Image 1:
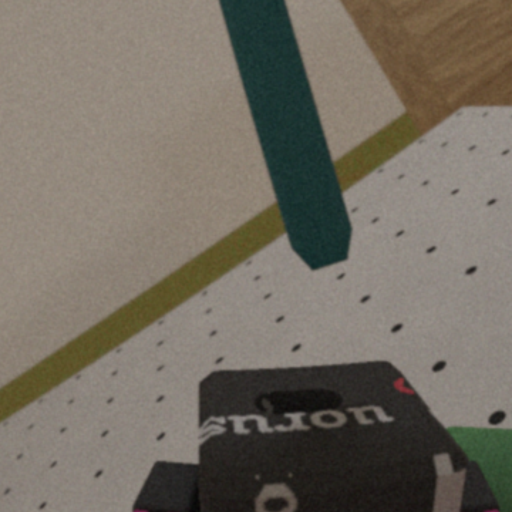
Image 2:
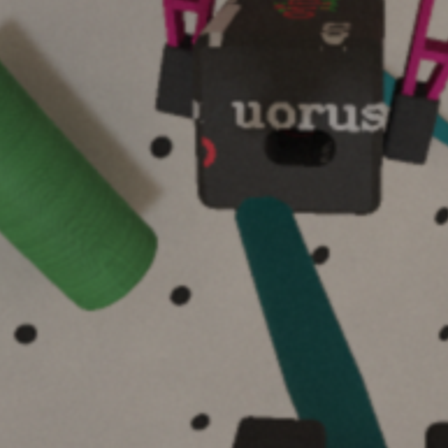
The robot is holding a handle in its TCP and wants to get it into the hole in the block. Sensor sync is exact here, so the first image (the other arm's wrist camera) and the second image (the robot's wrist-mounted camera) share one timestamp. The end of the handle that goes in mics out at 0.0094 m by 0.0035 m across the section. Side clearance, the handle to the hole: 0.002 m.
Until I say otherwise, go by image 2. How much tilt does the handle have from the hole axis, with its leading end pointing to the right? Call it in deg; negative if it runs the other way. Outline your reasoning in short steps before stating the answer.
Leading end at (259, 202)
50 mm back along its center line: (329, 396)
If it were straight, that would be at (205, 375)
The difference has a component of 126.8 px to the right
At about 8.65 px/mm, that's 126.8 / 8.65 = 14.7 mm
Its rear end leans asin(14.7 / 50) = 17° that way, so its leading end points to the left
Final answer: -17
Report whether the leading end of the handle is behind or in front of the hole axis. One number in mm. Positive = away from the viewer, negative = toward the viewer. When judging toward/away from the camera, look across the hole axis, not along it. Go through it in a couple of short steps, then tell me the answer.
Image 2: leading end at (259, 202), hole at (299, 147)
Image 1: leading end at (329, 264), hole at (298, 401)
Let g be the gap along the axis, d the offset away from image 2's camera, and s the offset to the right in image 2
s ≈ -4.1 mm
In image 2 it looks 10.5 mm out along the axis: 0.37 g + 0.93 d + 0.03 s = 10.5
In image 1 it looks 19.7 mm out along the axis: 0.88 g + 0.47 d + 0.05 s = 19.7
Solving: g = 21.0 mm, d = 3.1 mm
Final answer: 3.1
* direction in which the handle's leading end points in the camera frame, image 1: [0.28, 0.96, 0.03]
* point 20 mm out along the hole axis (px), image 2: (288, 190)
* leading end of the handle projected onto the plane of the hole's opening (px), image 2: (273, 156)
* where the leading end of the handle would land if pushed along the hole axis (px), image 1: (327, 393)
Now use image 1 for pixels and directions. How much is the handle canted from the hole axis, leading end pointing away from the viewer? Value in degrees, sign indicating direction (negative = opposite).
-1
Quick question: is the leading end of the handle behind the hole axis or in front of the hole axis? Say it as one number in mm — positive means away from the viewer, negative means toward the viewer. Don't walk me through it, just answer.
2.7
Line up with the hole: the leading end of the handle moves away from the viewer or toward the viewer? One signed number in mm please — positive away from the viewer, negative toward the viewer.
-2.7
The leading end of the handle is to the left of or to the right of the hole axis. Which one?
right
